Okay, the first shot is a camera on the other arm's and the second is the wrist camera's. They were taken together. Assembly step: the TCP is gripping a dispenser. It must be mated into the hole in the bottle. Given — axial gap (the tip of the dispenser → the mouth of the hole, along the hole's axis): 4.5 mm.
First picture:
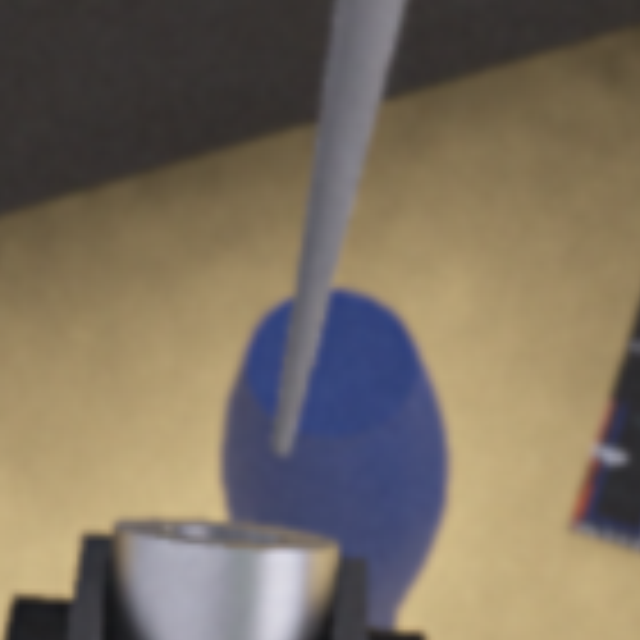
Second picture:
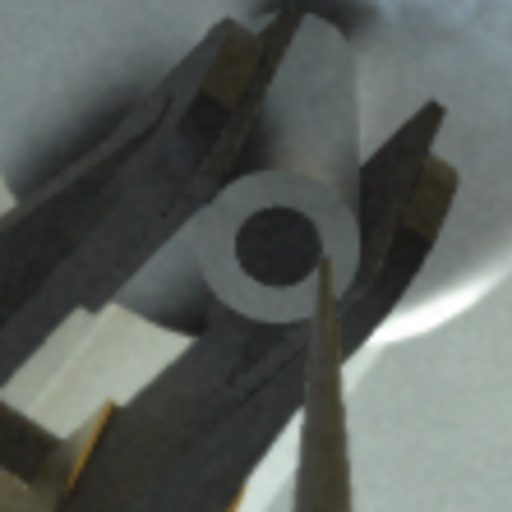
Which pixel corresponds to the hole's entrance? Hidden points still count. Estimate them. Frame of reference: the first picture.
[225, 533]
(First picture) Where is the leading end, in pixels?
[280, 452]
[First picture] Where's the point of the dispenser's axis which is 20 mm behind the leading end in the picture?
[350, 101]
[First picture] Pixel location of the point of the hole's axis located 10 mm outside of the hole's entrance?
[240, 349]
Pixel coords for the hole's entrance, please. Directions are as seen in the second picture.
[278, 247]
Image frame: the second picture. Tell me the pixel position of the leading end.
[325, 262]
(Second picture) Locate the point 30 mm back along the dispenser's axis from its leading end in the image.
[322, 509]
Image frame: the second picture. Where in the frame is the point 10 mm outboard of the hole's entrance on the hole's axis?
[275, 296]
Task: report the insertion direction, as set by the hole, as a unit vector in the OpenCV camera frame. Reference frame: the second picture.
[0.05, -0.34, 0.94]
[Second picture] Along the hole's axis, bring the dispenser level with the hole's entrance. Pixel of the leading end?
[326, 240]
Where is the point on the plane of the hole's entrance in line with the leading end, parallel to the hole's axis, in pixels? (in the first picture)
[273, 533]
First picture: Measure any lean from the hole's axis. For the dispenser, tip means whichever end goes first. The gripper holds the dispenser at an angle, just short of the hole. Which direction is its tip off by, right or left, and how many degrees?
Left, 6.6 degrees
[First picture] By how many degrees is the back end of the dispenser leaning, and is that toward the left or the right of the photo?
6.6°, toward the right.
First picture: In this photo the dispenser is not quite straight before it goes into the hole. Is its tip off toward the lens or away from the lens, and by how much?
Away from the lens, 9.1°
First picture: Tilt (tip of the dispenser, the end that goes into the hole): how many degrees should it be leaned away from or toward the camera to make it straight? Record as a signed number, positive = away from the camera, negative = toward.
-9.1°
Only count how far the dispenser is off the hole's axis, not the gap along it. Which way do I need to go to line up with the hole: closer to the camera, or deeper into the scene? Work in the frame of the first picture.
Closer to the camera.
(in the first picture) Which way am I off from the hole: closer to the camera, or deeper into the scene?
Deeper into the scene.
